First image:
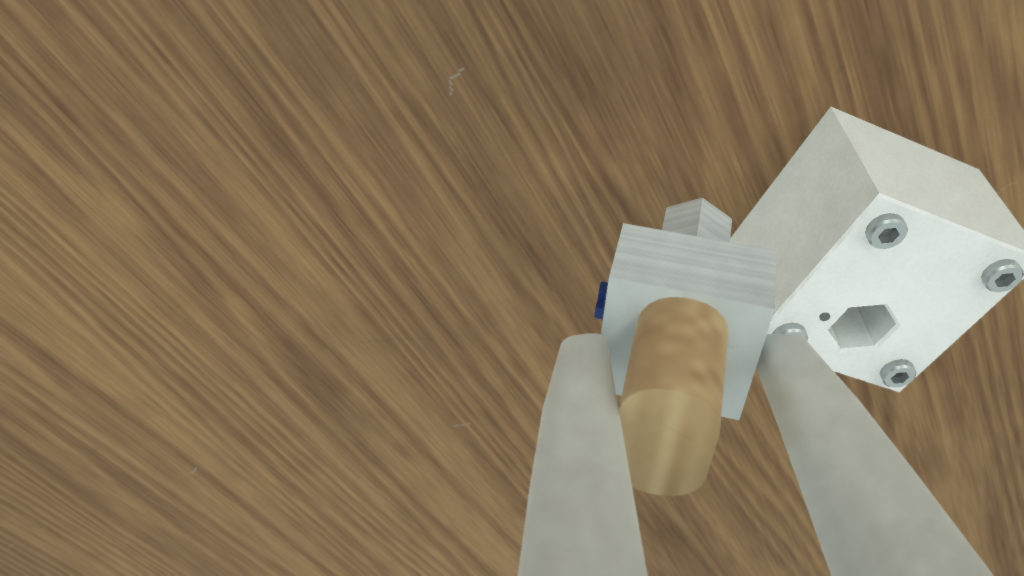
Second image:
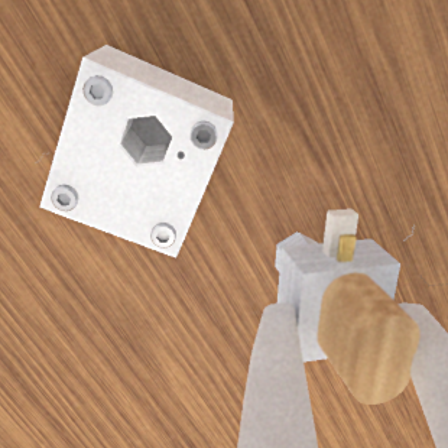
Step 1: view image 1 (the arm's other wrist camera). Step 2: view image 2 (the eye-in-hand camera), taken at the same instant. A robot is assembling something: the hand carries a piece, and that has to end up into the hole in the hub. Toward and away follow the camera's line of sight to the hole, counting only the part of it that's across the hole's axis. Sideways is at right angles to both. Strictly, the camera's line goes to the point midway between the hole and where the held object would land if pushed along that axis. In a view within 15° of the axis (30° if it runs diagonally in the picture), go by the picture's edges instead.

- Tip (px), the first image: (696, 226)
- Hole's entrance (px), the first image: (862, 329)
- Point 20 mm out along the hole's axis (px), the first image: (898, 409)
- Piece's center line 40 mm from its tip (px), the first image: (669, 400)
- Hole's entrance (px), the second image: (146, 140)
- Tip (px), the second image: (294, 252)
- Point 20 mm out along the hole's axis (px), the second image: (134, 164)
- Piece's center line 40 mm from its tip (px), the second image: (366, 339)
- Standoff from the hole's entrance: 4 mm
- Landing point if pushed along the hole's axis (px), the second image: (293, 246)
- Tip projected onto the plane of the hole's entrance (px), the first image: (692, 211)

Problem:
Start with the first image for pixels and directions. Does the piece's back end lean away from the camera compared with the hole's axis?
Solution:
No

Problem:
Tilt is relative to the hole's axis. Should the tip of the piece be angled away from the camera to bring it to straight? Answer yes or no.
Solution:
no

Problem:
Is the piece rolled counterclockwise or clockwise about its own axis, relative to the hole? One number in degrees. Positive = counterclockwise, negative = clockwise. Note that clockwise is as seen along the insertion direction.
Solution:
21

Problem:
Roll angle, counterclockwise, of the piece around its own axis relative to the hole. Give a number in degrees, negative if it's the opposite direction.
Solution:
21

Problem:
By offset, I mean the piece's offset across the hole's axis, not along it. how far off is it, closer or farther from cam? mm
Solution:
closer, 42 mm

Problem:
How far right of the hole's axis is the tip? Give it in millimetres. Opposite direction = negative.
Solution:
-21
